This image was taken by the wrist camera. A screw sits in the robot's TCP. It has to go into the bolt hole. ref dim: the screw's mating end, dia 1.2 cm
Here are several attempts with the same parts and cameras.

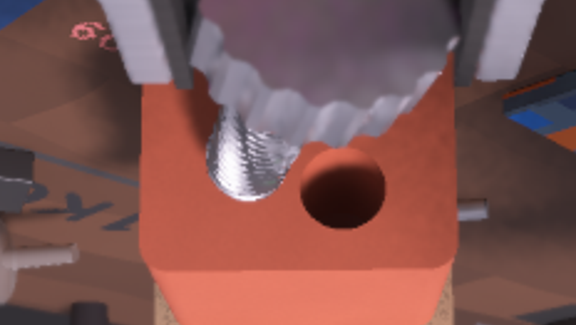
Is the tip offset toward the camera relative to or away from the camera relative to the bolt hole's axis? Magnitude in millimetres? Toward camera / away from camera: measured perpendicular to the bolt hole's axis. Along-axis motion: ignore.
Away, 4.0 mm
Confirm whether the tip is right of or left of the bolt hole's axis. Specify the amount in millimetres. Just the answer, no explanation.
Left, 13.6 mm

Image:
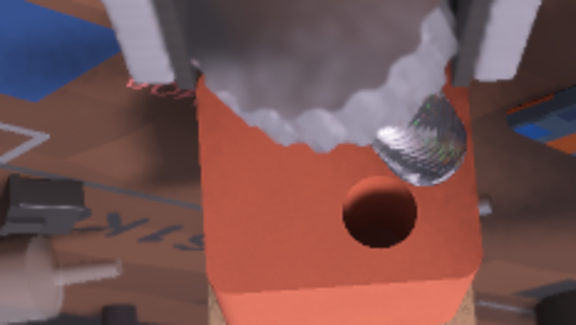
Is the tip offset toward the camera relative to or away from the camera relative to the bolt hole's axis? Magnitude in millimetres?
Away, 1.6 mm
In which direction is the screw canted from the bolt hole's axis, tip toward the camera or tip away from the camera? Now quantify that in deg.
Away, 4°
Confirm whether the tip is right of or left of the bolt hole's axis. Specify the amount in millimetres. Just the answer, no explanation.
Right, 5.3 mm

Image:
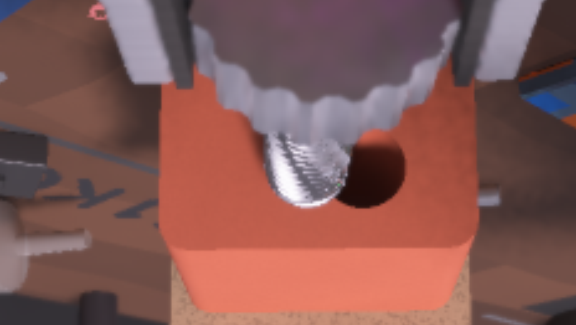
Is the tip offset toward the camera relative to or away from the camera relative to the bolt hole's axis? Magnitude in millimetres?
Toward, 0.7 mm
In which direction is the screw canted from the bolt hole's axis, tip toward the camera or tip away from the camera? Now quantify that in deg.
Toward, 2°
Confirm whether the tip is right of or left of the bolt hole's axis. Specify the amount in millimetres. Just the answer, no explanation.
Left, 8.1 mm

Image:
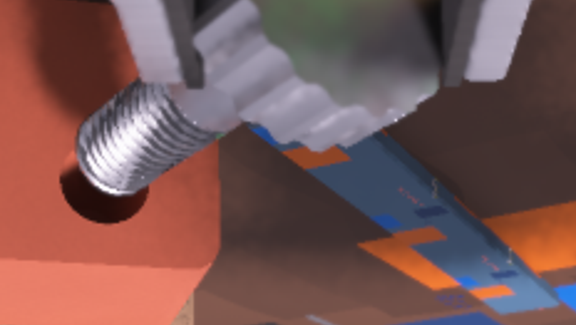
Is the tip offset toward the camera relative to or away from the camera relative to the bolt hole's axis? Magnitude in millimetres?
Away, 1.6 mm
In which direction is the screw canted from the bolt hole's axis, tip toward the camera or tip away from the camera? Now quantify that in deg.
Toward, 7°

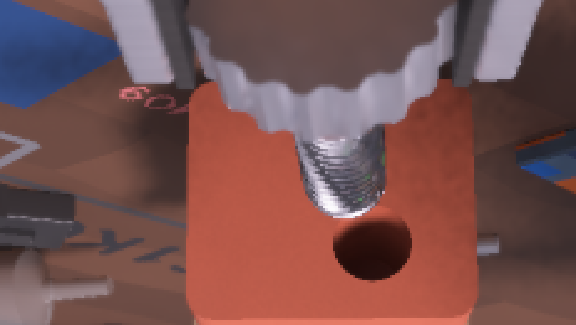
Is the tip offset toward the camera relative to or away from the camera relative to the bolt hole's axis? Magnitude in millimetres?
Away, 3.0 mm
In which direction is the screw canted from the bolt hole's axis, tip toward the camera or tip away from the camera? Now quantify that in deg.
Toward, 4°
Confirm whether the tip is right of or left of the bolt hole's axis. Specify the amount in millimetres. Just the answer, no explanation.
Left, 4.7 mm

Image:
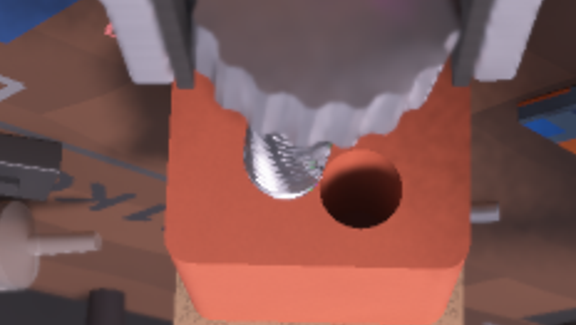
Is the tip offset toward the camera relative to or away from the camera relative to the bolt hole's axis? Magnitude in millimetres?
Away, 1.2 mm
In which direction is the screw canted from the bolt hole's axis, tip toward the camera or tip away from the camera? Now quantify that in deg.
0°
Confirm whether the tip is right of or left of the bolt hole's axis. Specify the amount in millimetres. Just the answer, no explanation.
Left, 11.2 mm

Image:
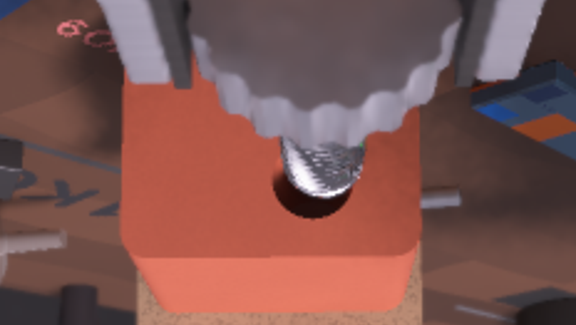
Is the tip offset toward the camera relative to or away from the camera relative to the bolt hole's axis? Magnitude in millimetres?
Toward, 0.7 mm
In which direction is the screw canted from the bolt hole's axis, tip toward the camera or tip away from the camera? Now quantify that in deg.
0°
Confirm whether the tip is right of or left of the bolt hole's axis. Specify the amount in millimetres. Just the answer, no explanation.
Right, 1.5 mm

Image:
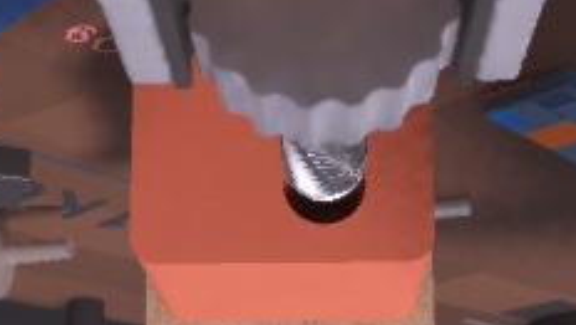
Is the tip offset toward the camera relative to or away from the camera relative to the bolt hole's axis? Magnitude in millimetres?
0.0 mm
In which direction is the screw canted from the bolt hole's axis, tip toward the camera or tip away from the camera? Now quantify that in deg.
0°
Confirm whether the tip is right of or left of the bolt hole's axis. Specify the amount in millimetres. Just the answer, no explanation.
0.0 mm
